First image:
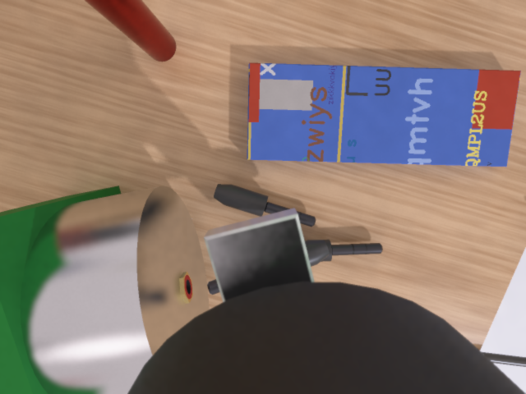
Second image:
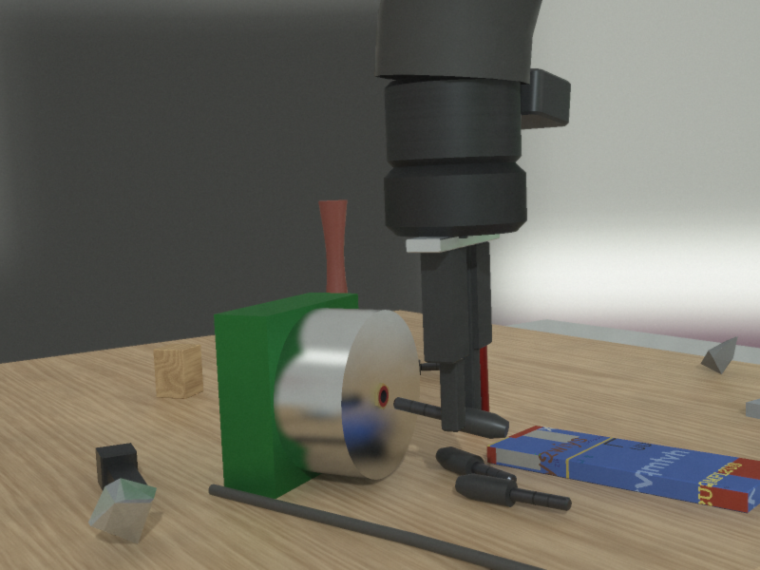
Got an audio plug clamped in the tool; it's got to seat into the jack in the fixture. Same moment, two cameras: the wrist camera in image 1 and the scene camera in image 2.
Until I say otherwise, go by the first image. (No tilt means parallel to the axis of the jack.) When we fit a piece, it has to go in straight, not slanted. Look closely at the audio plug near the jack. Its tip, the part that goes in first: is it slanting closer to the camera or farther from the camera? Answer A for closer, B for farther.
A
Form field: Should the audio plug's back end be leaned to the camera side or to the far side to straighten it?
The back end should be leaned 7° to the camera side.
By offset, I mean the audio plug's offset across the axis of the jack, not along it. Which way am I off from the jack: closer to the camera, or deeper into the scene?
Deeper into the scene.
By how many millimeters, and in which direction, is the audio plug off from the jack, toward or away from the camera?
3.1 mm away from the camera
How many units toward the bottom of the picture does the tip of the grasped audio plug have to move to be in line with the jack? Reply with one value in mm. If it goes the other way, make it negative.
-2.6
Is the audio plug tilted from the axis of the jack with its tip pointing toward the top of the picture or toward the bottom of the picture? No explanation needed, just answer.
down
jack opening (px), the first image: [188, 286]
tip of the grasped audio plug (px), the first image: [208, 289]
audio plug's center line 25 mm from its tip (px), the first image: [259, 270]
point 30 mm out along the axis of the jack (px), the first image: [252, 274]
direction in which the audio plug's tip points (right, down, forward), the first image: [-0.94, 0.31, -0.13]
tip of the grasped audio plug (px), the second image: [395, 402]
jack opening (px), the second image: [383, 396]
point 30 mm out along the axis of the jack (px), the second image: [436, 400]
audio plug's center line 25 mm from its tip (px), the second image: [441, 413]
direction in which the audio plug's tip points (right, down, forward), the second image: [-0.92, -0.18, 0.36]
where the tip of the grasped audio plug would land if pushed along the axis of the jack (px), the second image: [380, 401]
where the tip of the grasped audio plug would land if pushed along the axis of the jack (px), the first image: [191, 292]
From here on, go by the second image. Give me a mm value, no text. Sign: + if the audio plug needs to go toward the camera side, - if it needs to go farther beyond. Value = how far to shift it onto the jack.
-3.0
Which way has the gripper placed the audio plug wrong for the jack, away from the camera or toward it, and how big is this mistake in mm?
Toward the camera, 3.0 mm.
